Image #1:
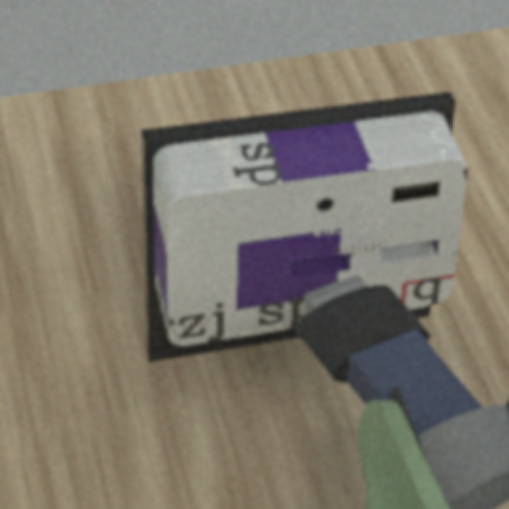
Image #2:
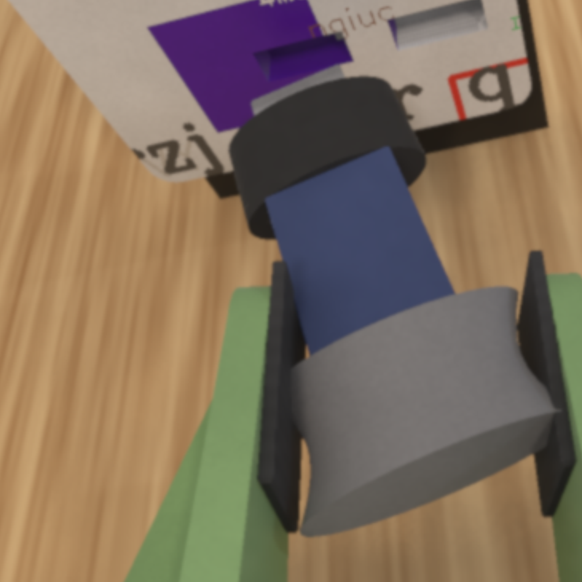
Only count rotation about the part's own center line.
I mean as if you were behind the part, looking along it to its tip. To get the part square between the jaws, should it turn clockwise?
yes
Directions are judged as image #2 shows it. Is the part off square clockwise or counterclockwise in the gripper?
counterclockwise
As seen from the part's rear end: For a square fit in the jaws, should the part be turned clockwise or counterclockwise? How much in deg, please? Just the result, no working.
clockwise, 14°
